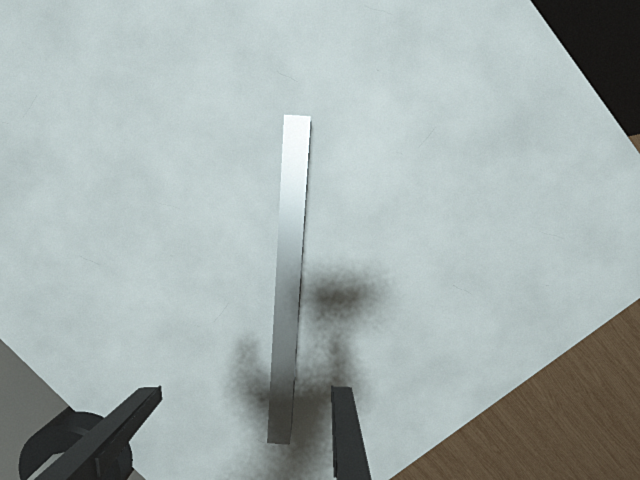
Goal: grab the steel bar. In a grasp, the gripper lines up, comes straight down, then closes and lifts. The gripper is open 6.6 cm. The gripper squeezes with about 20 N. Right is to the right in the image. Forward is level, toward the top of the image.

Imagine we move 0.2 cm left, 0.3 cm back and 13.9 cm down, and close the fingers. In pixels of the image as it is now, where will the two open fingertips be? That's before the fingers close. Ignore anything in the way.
[246, 292] and [325, 291]

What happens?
It's held firmly, and lifts cleanly.

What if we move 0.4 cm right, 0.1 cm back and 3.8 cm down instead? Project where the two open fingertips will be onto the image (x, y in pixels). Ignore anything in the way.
[209, 347] and [338, 347]

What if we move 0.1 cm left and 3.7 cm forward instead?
[152, 300] and [328, 299]

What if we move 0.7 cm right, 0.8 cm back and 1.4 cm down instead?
[196, 389] and [346, 389]

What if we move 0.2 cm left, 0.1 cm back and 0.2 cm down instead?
[159, 391] and [325, 391]

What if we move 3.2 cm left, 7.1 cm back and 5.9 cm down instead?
[168, 439] and [276, 440]

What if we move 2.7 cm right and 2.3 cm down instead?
[246, 363] and [389, 362]
